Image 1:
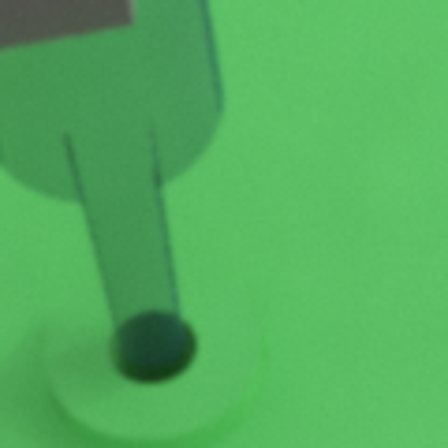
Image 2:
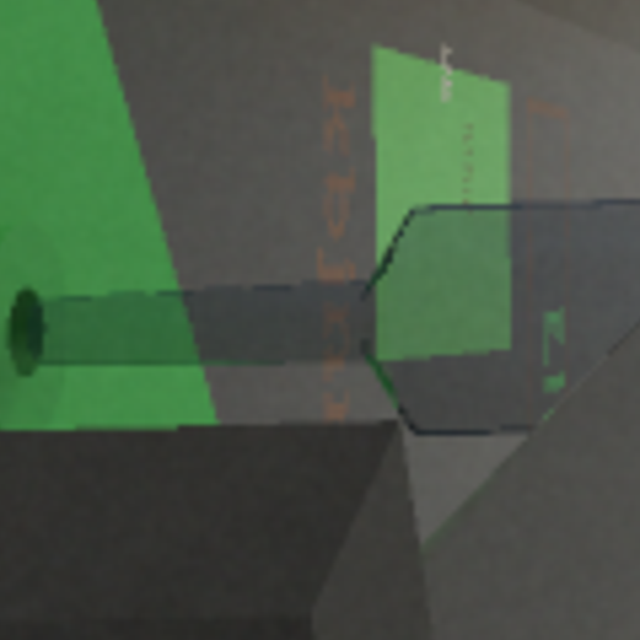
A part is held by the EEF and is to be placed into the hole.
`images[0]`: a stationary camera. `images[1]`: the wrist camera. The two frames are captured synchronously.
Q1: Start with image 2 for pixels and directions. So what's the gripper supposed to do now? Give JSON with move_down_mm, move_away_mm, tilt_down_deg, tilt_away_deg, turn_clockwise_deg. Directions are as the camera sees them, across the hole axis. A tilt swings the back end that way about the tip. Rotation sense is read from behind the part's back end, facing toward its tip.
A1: {"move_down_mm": 0.0, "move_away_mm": 0.0, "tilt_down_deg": 0, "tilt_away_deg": 0, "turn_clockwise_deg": 0}
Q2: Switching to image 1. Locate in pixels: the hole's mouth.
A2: (153, 347)
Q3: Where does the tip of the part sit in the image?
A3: (151, 339)
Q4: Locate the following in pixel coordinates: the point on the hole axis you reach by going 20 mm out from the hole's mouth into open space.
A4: (114, 158)
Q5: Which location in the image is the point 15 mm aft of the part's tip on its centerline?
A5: (122, 199)
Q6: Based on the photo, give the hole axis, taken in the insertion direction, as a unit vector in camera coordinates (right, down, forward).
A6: [0.06, 0.58, 0.82]
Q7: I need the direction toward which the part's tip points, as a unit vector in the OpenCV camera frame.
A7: [0.06, 0.58, 0.82]
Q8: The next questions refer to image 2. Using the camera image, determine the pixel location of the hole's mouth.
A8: (26, 331)
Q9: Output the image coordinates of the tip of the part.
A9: (40, 331)
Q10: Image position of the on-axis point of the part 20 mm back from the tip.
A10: (352, 322)
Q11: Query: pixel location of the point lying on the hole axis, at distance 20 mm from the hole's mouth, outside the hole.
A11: (339, 322)
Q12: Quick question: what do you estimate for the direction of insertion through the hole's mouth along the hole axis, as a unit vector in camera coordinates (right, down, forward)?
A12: [-1.00, 0.04, 0.07]
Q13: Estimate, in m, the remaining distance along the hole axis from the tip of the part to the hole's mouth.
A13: 0.0009 m
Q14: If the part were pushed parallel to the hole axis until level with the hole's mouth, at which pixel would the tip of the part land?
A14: (26, 331)
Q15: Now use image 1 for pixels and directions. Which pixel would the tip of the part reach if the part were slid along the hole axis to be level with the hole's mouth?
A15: (153, 347)
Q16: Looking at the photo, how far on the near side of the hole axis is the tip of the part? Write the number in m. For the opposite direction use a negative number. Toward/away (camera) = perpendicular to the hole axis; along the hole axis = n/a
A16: 0.0000
